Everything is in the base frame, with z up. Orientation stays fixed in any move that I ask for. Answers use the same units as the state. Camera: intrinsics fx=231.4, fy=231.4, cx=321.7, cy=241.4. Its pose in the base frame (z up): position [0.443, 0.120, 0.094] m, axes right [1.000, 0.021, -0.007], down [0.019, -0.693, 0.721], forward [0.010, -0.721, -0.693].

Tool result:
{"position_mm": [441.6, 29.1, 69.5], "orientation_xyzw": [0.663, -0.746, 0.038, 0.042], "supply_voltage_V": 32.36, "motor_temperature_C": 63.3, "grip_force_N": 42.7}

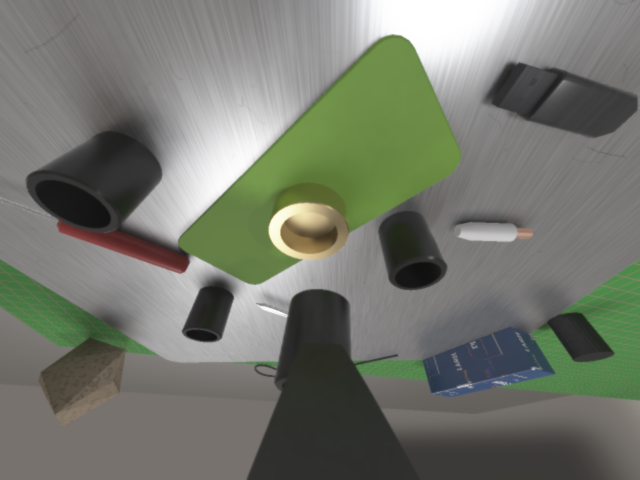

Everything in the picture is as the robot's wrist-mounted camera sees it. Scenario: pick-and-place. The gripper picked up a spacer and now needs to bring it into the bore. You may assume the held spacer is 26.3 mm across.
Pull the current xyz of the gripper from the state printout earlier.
[441.6, 29.1, 69.5]

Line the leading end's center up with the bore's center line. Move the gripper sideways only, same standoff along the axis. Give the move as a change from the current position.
[-5.8, 16.6, 0.0]

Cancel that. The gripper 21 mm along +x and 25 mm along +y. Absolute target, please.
[462.6, 54.1, 69.5]
